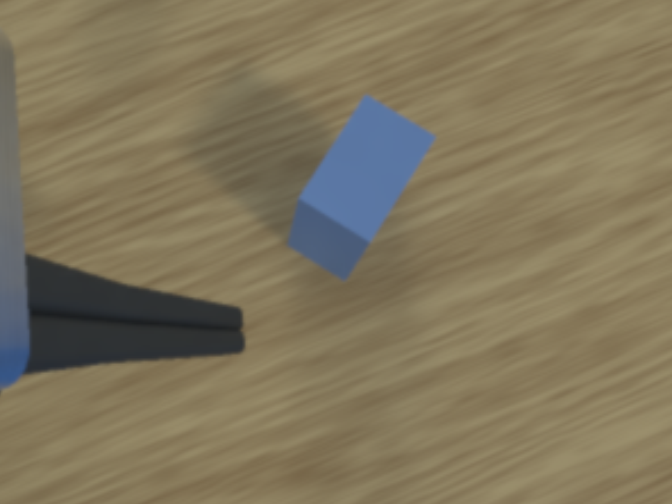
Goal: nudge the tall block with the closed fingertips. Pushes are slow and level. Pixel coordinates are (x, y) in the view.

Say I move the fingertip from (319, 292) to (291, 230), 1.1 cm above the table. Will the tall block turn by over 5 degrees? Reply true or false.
true
